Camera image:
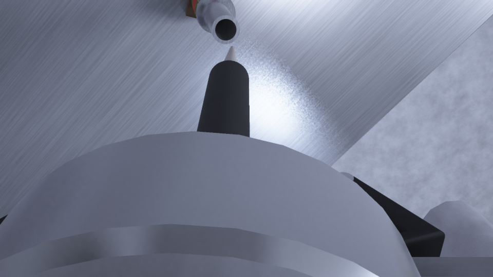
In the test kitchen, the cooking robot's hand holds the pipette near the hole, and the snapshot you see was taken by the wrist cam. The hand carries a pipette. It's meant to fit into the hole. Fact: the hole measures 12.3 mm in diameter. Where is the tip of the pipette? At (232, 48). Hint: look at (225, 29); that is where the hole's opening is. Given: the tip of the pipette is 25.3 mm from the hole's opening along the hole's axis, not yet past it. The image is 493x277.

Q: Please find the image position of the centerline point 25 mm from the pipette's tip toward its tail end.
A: (230, 62)

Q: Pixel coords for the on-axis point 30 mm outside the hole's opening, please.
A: (232, 41)

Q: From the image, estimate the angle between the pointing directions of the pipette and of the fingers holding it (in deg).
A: 0

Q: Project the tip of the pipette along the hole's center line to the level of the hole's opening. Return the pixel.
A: (226, 37)

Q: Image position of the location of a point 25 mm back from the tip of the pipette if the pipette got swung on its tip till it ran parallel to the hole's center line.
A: (239, 60)

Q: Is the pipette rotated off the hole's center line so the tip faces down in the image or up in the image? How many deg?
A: 2° up

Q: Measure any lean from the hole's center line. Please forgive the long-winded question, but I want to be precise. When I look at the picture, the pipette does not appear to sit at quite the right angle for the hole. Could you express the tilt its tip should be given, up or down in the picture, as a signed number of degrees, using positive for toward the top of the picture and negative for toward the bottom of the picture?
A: -2°

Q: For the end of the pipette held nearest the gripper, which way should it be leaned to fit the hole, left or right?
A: right

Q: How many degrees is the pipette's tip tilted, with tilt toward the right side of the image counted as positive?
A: 9°

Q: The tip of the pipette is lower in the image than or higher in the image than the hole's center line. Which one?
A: Lower

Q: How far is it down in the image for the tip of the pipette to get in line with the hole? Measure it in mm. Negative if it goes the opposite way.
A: -5
